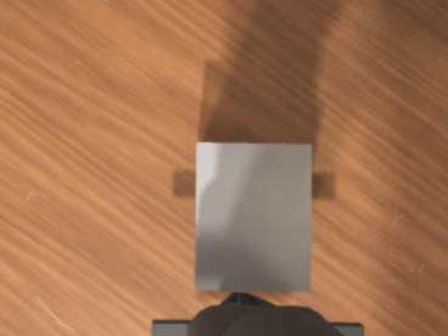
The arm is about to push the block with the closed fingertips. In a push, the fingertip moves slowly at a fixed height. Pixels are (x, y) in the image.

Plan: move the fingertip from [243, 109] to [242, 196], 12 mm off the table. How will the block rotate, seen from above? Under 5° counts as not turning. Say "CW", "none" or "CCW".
none

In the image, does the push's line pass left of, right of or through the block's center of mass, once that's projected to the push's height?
Through it

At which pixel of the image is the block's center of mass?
[245, 214]

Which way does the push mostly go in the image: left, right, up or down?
down
